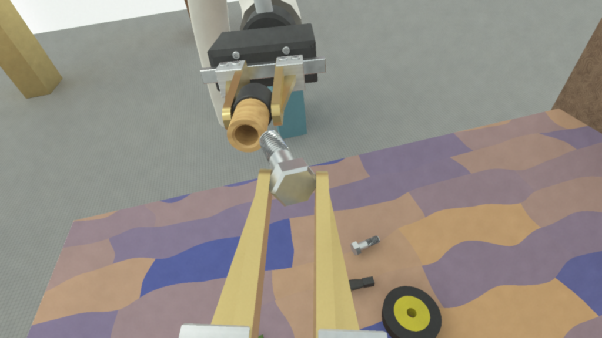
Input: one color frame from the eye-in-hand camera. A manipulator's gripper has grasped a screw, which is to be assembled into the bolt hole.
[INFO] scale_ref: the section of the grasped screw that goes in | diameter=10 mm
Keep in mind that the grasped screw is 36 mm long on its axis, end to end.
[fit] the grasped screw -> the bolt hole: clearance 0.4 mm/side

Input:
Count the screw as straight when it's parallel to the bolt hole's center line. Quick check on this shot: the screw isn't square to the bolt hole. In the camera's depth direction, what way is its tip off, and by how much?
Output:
Away from the camera, 7°
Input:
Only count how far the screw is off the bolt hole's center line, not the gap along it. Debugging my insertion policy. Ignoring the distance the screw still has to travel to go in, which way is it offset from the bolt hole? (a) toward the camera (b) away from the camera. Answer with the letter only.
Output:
a
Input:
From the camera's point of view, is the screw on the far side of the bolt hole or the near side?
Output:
The near side
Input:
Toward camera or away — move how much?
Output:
4.0 mm away from the camera.
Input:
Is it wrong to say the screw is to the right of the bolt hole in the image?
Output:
No
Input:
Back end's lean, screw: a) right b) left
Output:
a
